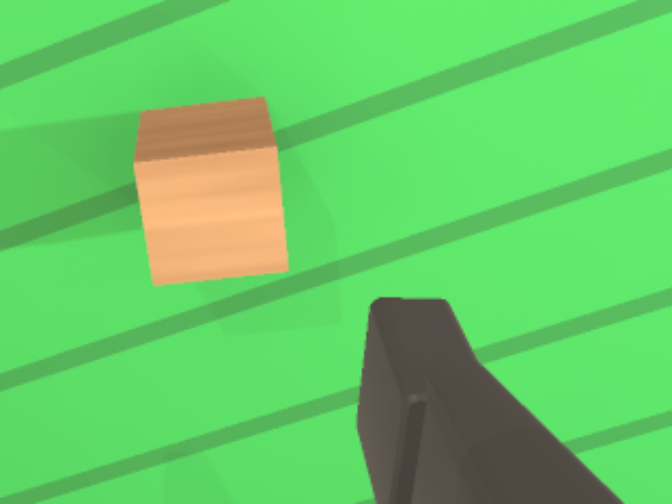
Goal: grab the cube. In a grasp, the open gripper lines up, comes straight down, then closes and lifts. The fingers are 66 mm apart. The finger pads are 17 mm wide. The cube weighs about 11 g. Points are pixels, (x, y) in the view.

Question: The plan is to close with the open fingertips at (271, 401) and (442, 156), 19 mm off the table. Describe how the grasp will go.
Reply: The fingers miss it, and close on air.
